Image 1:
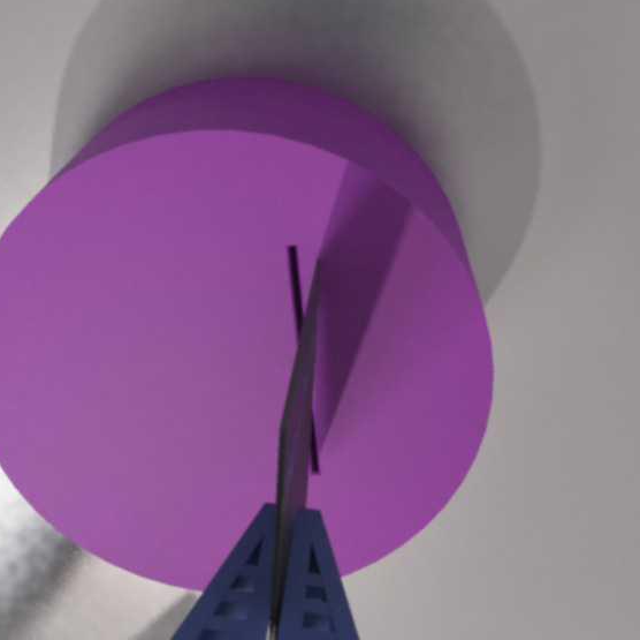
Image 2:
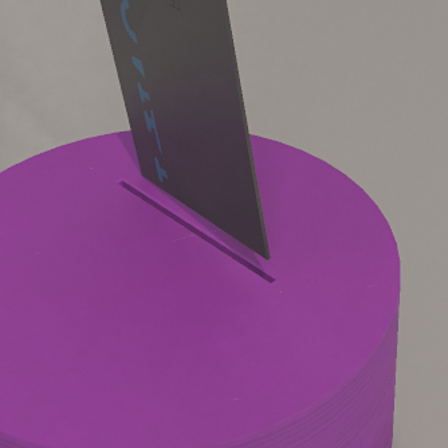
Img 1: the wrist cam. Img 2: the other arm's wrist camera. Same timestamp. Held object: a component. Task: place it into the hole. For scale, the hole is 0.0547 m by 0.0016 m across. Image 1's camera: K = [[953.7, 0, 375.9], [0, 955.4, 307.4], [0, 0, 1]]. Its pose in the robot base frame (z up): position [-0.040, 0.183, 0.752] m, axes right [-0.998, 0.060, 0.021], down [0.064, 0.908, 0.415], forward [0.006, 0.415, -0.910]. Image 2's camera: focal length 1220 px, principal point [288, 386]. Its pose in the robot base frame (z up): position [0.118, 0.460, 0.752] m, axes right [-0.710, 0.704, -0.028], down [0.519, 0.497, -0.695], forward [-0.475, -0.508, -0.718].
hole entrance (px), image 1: [304, 366]
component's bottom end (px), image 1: [311, 383]
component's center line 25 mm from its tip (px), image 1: [304, 431]
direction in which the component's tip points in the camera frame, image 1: [-0.01, -0.28, 0.96]
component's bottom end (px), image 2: [202, 215]
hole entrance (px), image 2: [192, 227]
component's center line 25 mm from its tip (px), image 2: [182, 119]
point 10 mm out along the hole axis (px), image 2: [189, 193]
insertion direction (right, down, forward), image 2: [0.03, 0.70, 0.72]
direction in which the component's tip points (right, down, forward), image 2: [0.13, 0.76, 0.64]
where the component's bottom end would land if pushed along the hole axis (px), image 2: [203, 228]
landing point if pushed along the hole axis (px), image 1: [312, 374]

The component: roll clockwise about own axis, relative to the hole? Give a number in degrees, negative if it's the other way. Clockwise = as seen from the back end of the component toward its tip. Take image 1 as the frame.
8

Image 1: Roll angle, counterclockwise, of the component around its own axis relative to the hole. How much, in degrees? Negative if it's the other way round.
-8

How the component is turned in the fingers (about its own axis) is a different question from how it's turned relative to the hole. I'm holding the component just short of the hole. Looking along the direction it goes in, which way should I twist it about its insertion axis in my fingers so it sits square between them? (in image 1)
Clockwise

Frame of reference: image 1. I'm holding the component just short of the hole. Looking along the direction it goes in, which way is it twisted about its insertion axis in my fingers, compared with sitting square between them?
Counterclockwise

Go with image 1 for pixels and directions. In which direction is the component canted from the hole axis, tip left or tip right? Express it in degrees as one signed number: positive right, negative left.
2

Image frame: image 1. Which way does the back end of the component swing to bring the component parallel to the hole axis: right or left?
right

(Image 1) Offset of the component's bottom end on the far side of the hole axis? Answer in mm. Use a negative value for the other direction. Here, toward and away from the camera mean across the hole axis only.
1.8

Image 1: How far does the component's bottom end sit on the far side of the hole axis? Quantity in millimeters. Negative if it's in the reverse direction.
1.8

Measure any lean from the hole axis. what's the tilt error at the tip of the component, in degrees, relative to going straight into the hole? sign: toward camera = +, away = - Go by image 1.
-8°

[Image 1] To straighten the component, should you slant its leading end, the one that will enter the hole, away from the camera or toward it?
toward

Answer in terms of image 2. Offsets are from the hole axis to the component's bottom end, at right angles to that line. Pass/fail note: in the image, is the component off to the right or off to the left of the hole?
Off to the right

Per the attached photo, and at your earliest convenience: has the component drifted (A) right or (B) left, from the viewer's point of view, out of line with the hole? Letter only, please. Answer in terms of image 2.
A
